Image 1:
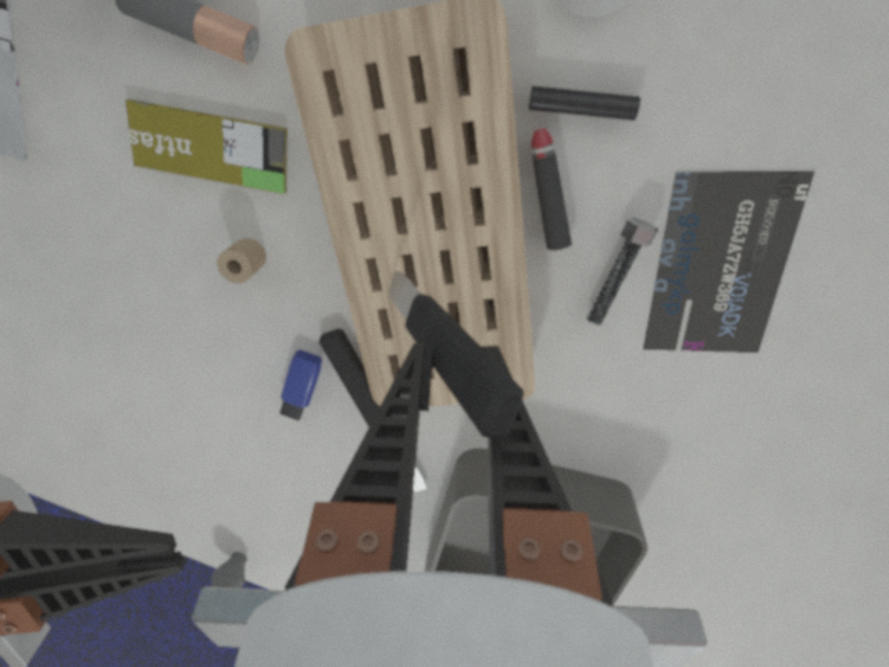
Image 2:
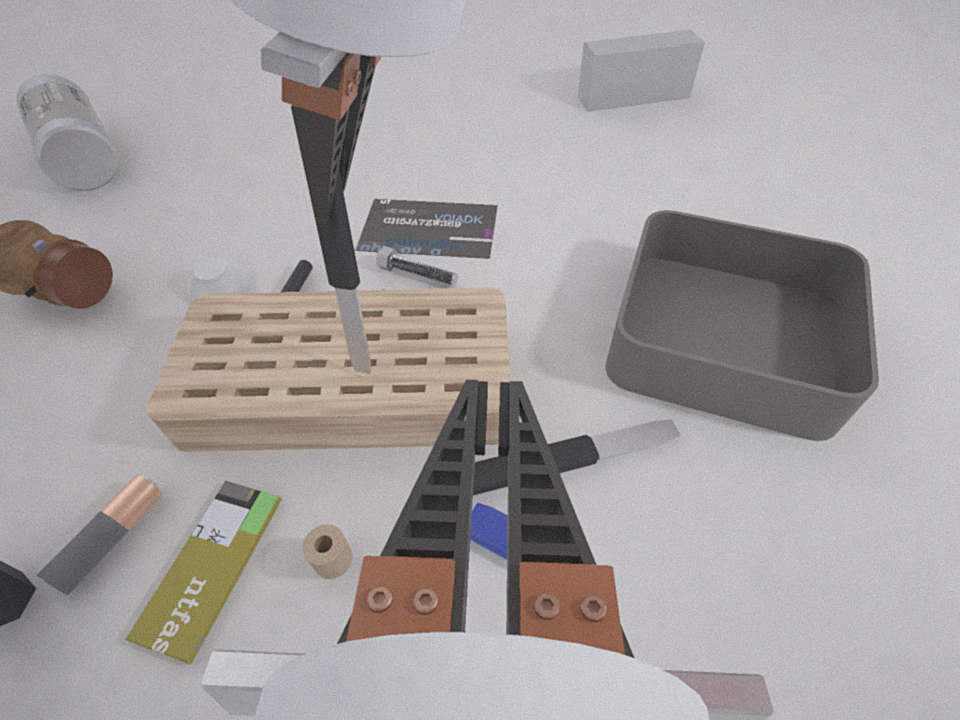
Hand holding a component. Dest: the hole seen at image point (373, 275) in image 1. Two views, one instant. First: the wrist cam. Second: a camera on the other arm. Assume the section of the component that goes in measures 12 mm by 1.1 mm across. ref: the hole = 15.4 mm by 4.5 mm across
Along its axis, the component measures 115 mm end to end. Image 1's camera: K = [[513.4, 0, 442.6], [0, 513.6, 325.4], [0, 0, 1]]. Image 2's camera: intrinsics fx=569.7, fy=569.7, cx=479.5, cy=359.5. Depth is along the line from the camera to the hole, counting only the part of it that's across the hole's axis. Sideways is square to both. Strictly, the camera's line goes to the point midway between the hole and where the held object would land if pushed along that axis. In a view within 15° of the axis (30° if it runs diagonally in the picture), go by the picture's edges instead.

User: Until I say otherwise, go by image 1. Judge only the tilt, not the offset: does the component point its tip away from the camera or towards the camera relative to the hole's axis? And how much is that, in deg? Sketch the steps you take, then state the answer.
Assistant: Tip at (392, 280)
50 mm back along its center line: (424, 319)
If it were straight, that would be at (364, 339)
The difference has a component of 37.9 px towards the camera
At about 2.56 px/mm, that's 37.9 / 2.56 = 14.8 mm
Its tail end leans asin(14.8 / 50) = 17° that way, so its tip points away from the camera
Answer: Away, 17°
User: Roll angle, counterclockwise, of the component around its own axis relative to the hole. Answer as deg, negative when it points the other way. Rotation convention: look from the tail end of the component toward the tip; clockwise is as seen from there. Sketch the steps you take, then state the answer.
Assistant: Across its tip, its midline runs from (388, 291) to (395, 270)
Matched to the hole, that would run from (394, 291) to (389, 270)
So it's rolled about 30° clockwise
Answer: -30
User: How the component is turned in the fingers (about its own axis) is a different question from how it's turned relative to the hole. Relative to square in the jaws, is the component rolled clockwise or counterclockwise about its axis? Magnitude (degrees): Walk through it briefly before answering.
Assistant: Across its tip, its midline runs from (388, 291) to (395, 270)
Square in the fingers, that would run from (392, 291) to (391, 270)
So it's rolled about 20° clockwise
Answer: Clockwise, 20°
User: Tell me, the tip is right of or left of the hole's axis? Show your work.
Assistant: Tip at (392, 280), hole at (373, 275)
Gap along the axis ≈ 2.2 mm
Pushed straight in, it lands at (393, 278)
Its miss has a component of 18.6 px right
Scale that way ≈ 2.37 px/mm
Offset = 18.6 / 2.37 = 7.8 mm
Answer: Right
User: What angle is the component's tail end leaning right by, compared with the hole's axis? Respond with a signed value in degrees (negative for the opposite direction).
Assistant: 17
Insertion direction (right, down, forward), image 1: [0.10, -0.47, 0.88]
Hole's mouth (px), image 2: (356, 389)
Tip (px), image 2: (362, 372)
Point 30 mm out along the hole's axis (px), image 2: (342, 347)
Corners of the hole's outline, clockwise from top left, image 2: (340, 385), (373, 385), (372, 393), (338, 393)
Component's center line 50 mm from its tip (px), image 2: (341, 268)
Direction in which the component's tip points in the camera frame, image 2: [0.09, 0.89, 0.45]
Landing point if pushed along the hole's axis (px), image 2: (363, 375)
